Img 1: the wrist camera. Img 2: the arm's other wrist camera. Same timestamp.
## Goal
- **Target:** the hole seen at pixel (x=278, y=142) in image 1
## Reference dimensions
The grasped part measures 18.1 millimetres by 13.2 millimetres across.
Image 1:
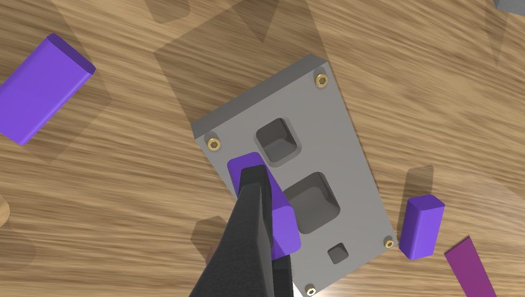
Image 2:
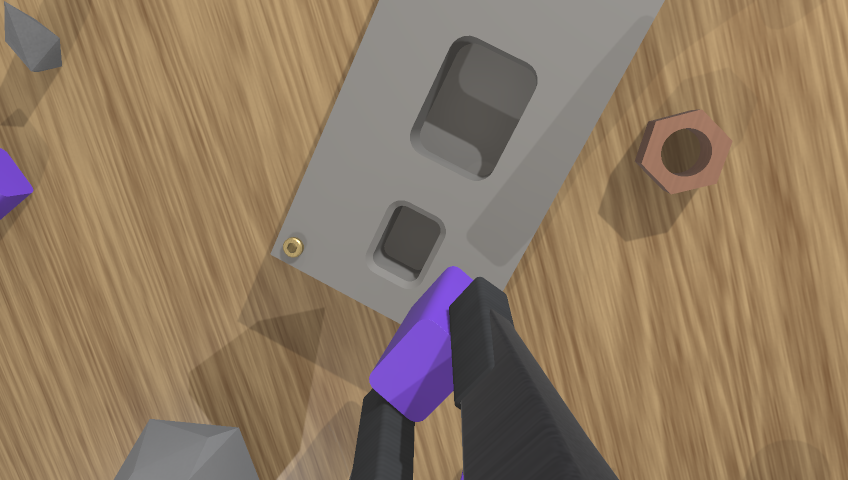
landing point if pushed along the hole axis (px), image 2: (456, 287)

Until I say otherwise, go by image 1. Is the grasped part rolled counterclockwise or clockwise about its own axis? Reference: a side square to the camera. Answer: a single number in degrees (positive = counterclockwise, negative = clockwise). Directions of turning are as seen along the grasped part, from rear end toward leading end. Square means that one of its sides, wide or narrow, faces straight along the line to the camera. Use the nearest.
-8

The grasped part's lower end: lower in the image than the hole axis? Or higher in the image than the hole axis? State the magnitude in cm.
lower, 0.46 cm

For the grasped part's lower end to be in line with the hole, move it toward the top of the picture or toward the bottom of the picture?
up
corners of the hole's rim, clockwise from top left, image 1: (254, 133), (283, 116), (300, 150), (273, 166)
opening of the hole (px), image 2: (405, 245)
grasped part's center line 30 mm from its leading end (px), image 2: (428, 355)
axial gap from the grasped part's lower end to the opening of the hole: 1.63 cm
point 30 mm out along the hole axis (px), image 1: (304, 176)
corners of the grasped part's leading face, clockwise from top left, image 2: (452, 261), (494, 298), (445, 348), (405, 314)
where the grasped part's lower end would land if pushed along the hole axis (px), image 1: (238, 156)
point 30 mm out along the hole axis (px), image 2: (377, 272)
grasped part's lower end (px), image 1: (247, 175)
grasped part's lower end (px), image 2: (448, 306)

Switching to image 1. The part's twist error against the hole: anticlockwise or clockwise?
The twist error is clockwise.
